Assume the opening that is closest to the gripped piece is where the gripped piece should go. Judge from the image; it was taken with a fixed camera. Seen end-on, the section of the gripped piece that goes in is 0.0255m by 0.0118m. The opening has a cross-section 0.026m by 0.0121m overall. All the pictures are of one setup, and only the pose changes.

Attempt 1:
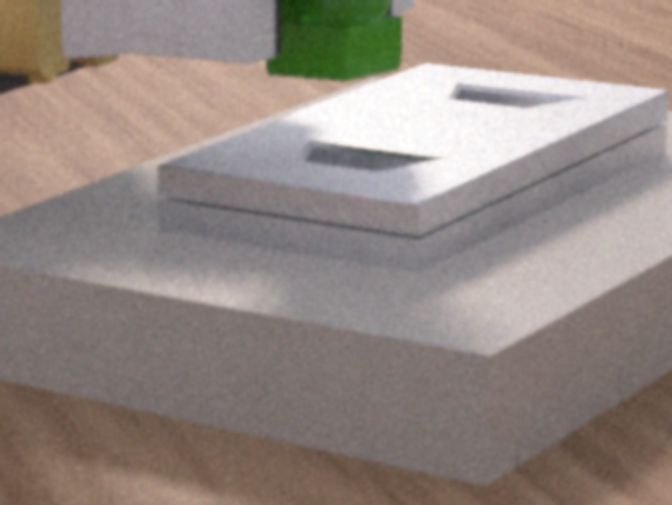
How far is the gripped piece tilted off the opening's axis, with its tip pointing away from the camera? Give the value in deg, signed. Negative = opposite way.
0

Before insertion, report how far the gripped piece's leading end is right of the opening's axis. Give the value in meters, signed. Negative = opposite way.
-0.0064

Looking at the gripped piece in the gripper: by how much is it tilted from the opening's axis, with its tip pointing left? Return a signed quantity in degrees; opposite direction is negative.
0

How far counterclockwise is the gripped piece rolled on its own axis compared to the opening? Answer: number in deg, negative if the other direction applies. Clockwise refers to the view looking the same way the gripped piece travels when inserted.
+7

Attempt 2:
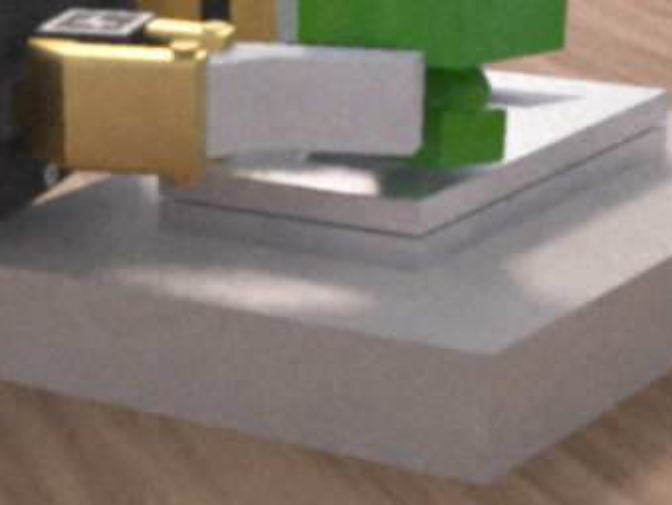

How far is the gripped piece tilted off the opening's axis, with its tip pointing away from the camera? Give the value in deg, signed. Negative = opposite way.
-3

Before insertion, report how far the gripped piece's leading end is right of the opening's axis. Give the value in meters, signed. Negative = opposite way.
+0.0116

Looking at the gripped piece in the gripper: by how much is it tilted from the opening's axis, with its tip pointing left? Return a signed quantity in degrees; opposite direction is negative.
+2

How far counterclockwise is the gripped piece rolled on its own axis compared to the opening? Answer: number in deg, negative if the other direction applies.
-7

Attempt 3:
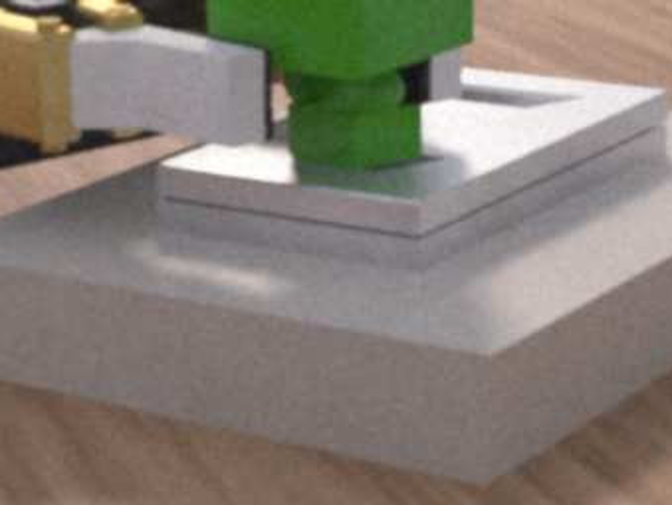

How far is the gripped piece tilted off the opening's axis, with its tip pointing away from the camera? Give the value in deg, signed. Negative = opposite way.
+1

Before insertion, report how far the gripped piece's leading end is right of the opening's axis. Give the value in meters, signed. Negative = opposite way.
-0.0022

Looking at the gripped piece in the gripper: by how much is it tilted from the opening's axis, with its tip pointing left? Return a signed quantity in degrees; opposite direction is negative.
-2

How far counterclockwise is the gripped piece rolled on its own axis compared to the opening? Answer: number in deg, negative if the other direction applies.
-9

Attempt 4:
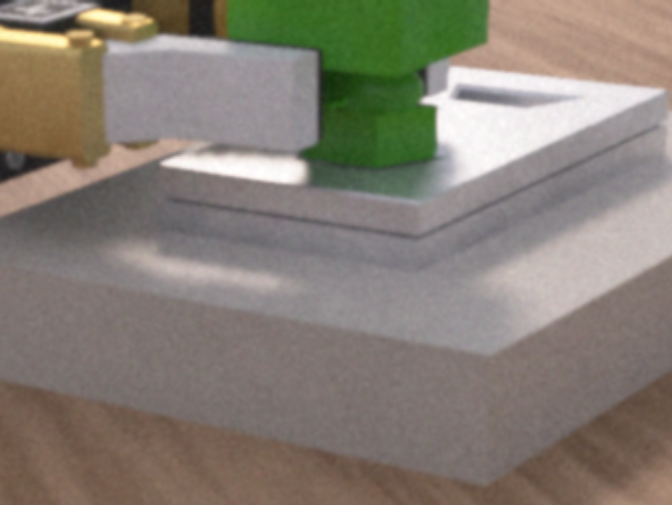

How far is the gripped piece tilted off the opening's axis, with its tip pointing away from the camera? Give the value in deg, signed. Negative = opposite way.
0

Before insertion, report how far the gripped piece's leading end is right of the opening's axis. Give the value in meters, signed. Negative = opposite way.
0.0000

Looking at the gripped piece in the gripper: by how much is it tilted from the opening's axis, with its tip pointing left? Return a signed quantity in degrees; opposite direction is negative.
0

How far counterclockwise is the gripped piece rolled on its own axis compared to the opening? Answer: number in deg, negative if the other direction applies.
0

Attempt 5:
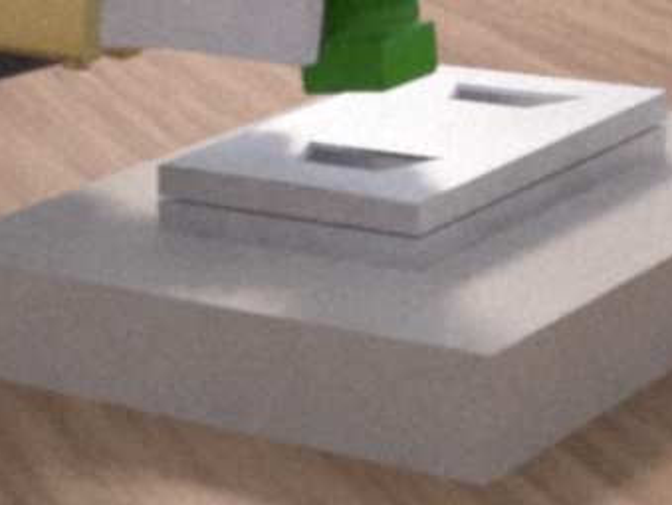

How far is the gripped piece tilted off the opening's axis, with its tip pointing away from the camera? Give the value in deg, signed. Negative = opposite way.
+2

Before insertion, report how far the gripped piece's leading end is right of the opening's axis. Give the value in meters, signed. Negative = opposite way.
0.0000

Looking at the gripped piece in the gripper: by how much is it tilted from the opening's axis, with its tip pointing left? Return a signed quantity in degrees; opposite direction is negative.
-6

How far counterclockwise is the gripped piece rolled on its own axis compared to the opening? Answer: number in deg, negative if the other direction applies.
+9

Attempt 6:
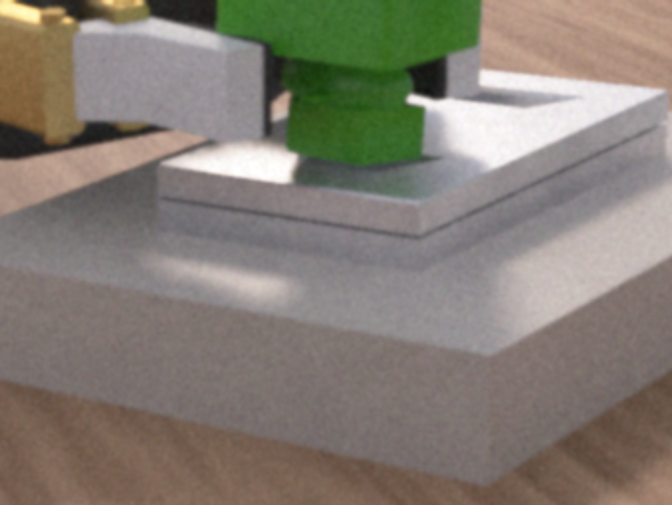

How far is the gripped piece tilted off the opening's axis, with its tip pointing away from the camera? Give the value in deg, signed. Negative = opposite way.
-1

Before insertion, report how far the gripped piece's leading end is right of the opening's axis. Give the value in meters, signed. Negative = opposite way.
-0.0028

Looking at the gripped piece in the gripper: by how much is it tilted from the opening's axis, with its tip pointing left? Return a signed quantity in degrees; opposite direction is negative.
+3

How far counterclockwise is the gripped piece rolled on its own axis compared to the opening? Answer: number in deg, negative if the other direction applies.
0

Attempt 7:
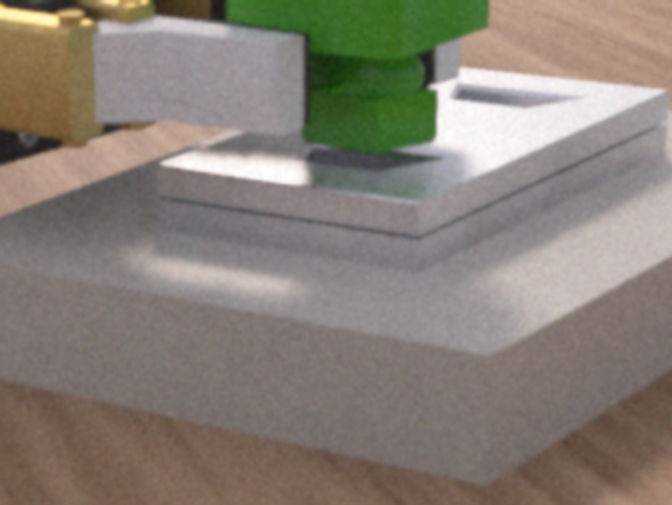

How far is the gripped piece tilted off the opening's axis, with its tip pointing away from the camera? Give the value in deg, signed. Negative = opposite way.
0

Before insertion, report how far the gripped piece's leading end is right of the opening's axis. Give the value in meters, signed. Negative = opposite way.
0.0000

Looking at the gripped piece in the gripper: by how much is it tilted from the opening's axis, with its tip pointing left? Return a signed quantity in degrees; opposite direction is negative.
0

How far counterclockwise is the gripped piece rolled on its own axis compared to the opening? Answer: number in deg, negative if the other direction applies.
0
